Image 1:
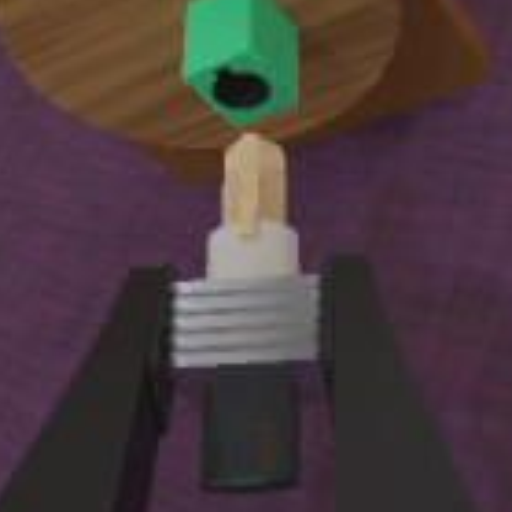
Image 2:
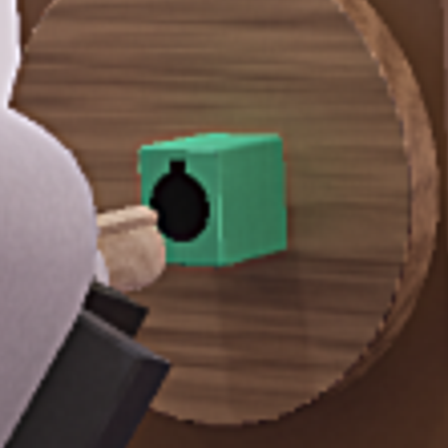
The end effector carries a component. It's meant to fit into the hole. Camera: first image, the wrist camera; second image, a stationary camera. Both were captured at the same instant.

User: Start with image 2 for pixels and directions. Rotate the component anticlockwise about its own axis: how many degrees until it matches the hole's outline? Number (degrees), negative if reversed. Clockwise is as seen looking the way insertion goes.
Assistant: 25.2

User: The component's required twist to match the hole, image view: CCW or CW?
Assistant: CCW

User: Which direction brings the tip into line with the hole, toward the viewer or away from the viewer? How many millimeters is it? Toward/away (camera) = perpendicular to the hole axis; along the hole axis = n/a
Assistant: Toward, 1 mm
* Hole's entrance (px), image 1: [241, 91]
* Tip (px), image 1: [254, 155]
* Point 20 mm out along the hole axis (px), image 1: [238, 195]
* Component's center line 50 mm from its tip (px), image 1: [249, 480]
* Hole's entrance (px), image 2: [179, 206]
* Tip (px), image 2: [137, 251]
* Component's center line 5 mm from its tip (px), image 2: [115, 256]
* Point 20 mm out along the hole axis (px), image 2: [90, 227]
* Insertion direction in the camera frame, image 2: [0.51, -0.16, 0.84]
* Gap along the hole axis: 10 mm
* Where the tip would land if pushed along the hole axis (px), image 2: [180, 240]
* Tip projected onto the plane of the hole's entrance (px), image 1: [255, 106]
